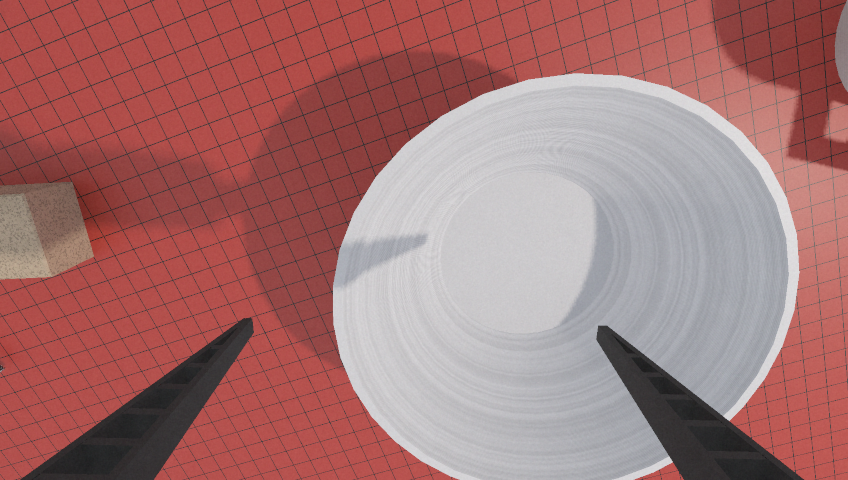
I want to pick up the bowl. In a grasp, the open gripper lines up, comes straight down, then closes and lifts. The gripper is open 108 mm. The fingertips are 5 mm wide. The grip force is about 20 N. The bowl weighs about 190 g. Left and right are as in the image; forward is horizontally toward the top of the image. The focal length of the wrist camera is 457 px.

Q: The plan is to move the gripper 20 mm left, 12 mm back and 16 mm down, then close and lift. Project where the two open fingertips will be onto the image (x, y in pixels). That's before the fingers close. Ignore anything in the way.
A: (217, 333) and (520, 339)

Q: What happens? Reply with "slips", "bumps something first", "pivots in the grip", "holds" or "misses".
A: misses

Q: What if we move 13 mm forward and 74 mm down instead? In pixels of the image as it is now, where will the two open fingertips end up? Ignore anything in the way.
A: (308, 221) and (544, 226)

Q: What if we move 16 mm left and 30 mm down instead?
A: (238, 286) and (525, 292)

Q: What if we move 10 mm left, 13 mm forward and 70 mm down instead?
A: (283, 224) and (523, 228)

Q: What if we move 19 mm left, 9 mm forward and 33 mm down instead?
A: (232, 260) and (519, 266)

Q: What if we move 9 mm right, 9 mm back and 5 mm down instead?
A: (290, 340) and (616, 347)

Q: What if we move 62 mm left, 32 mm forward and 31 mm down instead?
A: (102, 201) and (404, 207)

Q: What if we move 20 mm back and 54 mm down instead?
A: (303, 306) and (548, 311)

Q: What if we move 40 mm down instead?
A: (289, 277) and (562, 282)
